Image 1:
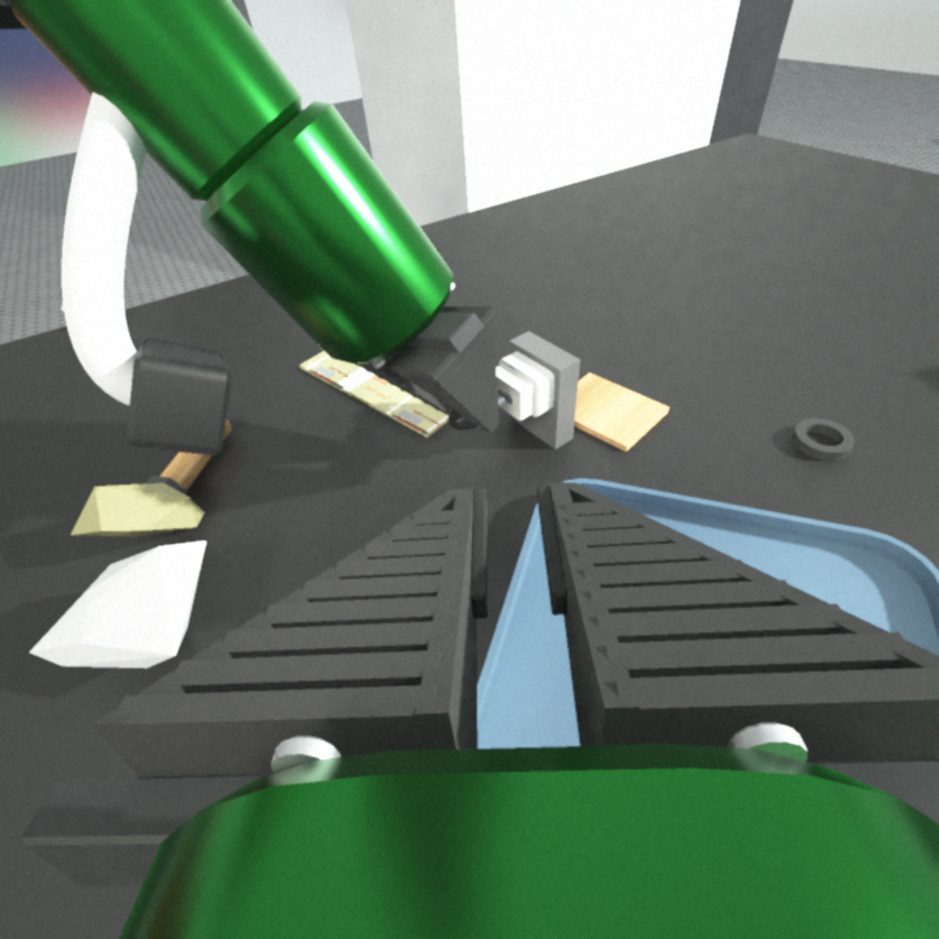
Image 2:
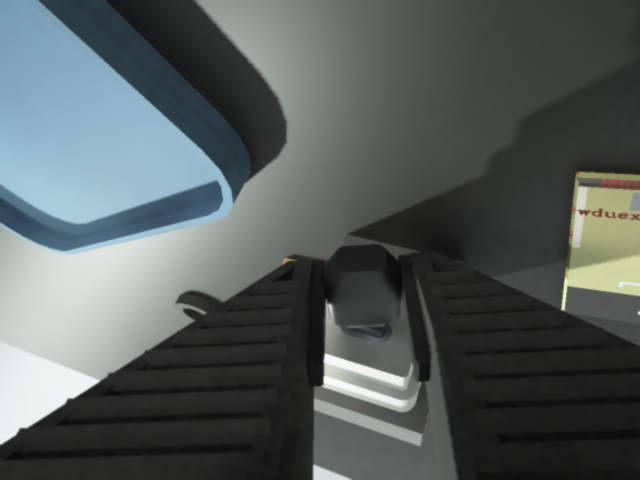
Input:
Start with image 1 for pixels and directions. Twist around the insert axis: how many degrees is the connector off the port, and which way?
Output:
20.8°, counterclockwise

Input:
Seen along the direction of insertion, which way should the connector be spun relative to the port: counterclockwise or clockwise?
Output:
It should be spun clockwise.

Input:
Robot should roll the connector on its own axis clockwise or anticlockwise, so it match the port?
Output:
clockwise
